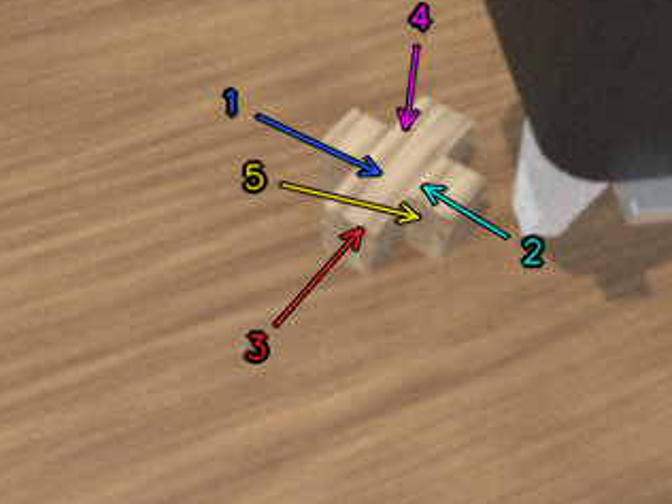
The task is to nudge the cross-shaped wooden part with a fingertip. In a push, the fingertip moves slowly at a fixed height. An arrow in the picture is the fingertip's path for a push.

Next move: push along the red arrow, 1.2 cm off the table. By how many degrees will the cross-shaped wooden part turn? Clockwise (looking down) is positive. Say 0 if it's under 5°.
0
